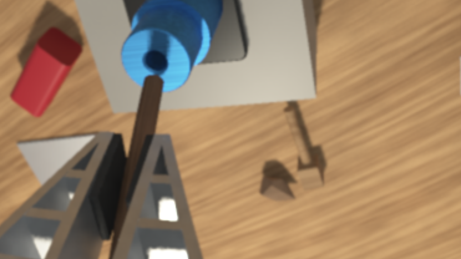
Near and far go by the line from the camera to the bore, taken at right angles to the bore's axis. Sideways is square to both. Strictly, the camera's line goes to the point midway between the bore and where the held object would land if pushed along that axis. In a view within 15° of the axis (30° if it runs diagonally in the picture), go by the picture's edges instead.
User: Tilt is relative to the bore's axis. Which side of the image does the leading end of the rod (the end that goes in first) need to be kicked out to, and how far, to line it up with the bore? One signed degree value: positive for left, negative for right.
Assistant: -12°

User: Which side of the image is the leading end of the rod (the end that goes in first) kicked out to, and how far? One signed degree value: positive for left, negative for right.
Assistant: 12°

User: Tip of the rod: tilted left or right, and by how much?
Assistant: Left by 12°

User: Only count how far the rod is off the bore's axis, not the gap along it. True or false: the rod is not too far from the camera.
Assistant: False

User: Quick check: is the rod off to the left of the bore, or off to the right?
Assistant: It's off to the right.

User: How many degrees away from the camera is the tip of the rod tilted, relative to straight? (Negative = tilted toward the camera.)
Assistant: -10°

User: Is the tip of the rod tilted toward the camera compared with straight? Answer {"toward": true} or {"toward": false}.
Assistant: {"toward": true}
